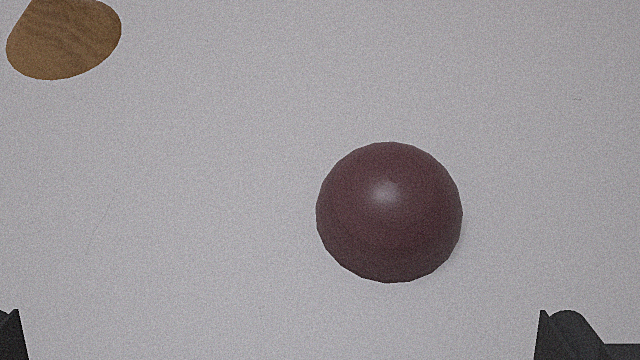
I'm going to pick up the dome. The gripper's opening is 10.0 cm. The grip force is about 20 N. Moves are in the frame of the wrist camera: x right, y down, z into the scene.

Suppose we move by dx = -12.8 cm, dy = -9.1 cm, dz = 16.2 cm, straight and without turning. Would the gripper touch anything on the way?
Yes

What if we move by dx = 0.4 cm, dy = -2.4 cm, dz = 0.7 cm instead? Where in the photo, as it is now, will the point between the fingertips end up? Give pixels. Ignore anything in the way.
(301, 213)

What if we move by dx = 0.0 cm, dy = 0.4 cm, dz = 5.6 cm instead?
(292, 297)

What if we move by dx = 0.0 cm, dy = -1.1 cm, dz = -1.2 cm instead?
(273, 296)
